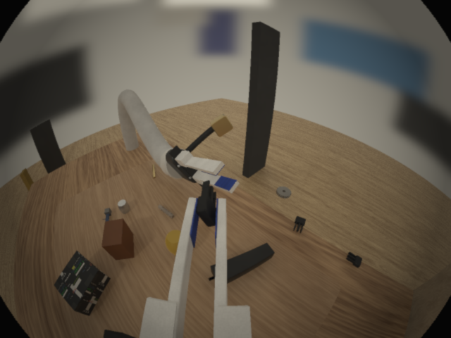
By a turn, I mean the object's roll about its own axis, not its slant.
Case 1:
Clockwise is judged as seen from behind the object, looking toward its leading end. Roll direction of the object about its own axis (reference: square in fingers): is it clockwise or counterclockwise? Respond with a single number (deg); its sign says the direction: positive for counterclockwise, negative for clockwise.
22
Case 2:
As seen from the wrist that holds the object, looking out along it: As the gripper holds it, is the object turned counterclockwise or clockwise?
counterclockwise
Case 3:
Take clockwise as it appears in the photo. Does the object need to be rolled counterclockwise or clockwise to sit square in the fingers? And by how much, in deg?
22° clockwise
